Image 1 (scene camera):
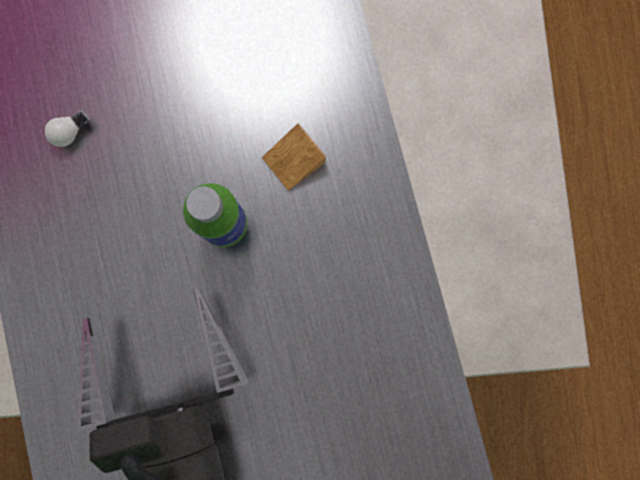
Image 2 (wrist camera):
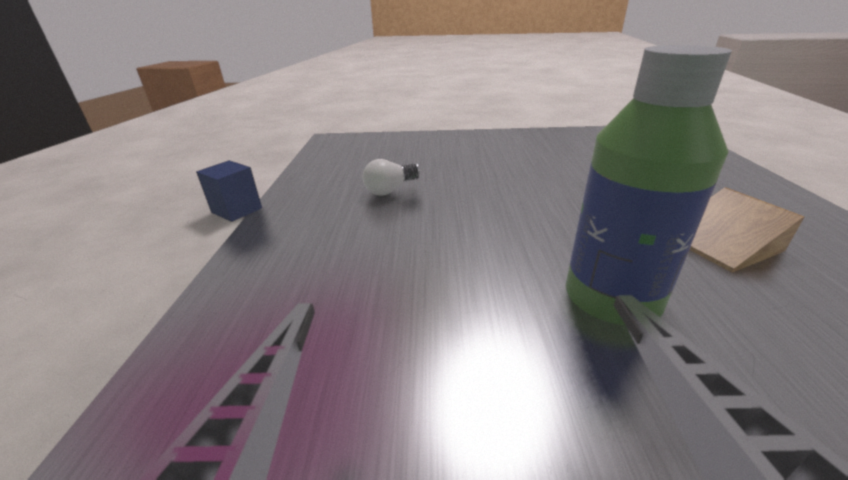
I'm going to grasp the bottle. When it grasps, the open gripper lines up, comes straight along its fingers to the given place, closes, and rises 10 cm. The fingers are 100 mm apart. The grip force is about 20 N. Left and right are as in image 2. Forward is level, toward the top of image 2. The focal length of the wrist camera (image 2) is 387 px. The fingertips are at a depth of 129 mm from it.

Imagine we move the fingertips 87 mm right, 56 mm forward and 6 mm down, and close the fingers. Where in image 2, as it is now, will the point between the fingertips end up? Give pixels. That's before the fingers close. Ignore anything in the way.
(643, 227)

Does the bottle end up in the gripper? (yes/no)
yes

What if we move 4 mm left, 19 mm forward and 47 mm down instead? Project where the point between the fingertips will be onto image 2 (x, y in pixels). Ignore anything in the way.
(448, 355)

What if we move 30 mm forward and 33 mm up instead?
(458, 176)

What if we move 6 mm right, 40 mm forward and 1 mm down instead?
(469, 240)

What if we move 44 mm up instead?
(467, 181)
